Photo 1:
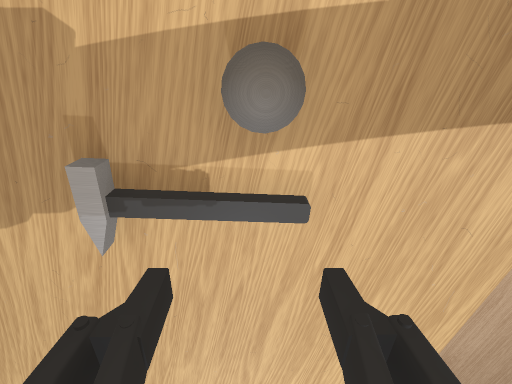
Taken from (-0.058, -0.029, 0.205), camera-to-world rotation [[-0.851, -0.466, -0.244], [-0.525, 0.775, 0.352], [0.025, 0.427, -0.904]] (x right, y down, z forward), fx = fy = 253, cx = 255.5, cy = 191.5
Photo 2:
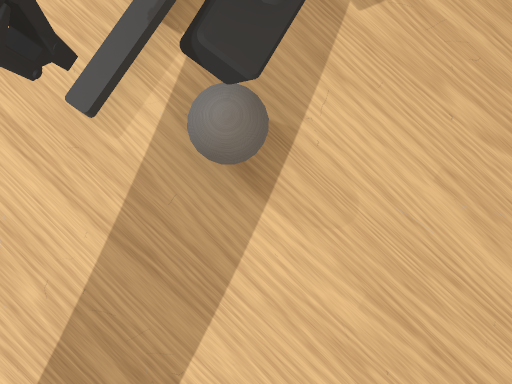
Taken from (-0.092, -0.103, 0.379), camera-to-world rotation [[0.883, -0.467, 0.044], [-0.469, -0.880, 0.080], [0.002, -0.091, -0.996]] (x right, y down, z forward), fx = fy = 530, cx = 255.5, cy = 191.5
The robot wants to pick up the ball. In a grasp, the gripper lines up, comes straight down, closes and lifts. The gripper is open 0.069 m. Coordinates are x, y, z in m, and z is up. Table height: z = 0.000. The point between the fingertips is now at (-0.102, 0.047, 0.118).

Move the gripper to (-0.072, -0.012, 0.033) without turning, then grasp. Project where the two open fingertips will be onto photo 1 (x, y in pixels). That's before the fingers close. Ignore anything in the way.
(200, 107) and (306, 109)

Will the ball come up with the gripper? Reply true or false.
true

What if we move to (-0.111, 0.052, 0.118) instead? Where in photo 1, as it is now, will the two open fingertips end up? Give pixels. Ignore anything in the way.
(184, 297) and (328, 297)

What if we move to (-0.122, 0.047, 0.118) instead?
(210, 299) and (354, 299)

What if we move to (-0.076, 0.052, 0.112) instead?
(116, 260) and (266, 261)

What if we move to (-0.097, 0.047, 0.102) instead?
(169, 256) and (304, 256)

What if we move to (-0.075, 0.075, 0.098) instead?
(114, 270) and (241, 270)

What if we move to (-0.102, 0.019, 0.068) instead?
(213, 190) and (328, 191)

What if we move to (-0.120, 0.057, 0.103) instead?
(201, 287) and (327, 287)

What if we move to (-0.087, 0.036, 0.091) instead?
(166, 220) and (298, 221)
